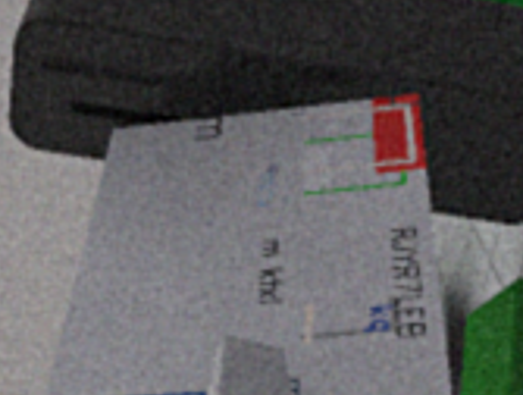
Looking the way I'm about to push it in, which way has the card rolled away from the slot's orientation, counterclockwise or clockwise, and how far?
Counterclockwise, 19°.
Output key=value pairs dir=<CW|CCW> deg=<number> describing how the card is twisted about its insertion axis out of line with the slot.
dir=CCW deg=19
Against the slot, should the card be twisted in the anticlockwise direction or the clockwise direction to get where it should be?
clockwise
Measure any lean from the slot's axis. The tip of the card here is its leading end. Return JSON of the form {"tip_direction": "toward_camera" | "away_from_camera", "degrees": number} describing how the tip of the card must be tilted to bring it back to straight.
{"tip_direction": "away_from_camera", "degrees": 3}
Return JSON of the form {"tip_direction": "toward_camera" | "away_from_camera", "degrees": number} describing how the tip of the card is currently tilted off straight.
{"tip_direction": "toward_camera", "degrees": 3}
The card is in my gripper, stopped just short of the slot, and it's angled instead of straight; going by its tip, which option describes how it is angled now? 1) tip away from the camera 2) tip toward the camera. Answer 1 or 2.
2
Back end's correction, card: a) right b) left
a
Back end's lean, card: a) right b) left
b
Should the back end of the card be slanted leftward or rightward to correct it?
It should be slanted rightward.
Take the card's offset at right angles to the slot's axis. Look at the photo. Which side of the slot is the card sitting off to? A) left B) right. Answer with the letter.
B
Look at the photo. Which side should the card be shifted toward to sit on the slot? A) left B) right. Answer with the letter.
A
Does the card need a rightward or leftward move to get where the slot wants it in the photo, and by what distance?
Leftward, 6.5 mm
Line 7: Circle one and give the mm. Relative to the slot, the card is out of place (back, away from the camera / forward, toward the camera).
Forward, toward the camera, 4.6 mm
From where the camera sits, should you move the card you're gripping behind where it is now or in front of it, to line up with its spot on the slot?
Behind
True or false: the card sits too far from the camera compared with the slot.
False
